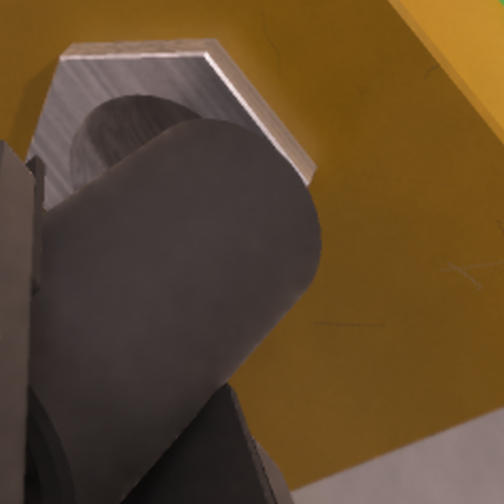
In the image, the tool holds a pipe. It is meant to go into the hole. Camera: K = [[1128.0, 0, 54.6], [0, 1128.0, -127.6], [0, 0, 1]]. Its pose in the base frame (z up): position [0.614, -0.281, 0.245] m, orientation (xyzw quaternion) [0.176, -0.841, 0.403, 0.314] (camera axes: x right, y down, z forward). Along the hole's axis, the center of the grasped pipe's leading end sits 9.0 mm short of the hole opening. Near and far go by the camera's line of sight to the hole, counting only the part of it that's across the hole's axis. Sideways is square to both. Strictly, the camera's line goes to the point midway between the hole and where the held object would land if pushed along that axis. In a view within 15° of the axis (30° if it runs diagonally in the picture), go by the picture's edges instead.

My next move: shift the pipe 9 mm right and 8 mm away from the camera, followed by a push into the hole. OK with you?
Not yet. That move goes the wrong way. Swing the pipe's rear end 12° right, pivoting on its tip. Move the pipe 9 mm left and 8 mm away from the camera. Then push it straight in.
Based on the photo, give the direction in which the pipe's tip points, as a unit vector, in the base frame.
[-0.65, -0.75, 0.10]
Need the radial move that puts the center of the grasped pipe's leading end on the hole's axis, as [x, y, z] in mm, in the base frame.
[4.8, -2.8, -10.8]
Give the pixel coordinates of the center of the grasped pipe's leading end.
[224, 216]
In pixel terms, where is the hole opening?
[154, 181]
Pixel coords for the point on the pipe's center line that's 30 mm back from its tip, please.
[78, 345]
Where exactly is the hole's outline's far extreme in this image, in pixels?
[116, 245]
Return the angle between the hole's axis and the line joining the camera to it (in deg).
36°
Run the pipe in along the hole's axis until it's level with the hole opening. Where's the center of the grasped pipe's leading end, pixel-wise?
[245, 179]
